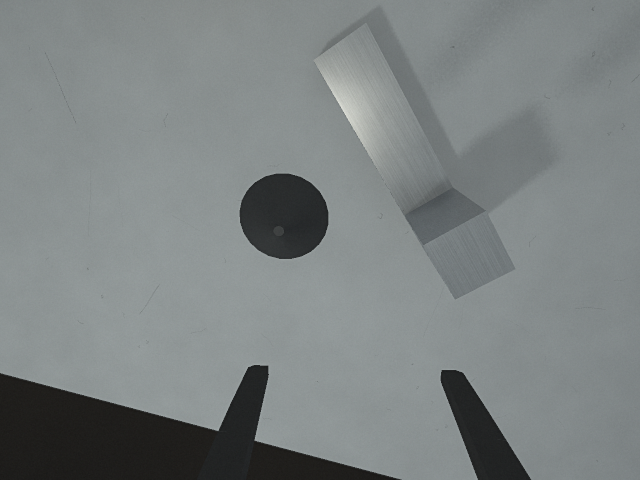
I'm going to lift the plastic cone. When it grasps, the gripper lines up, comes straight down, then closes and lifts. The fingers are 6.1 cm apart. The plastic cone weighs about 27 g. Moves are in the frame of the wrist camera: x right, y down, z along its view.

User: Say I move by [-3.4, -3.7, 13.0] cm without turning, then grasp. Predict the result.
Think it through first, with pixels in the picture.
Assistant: Open fingertips: [245, 252] and [332, 254]
Their height above the table: 0.2 cm
Way in: clear.
The fingers overlap it by 0.6 cm from their tips.
They meet a corner or a slope.
That's too steep for friction to hold.
Answer: It slips out as the fingers close.
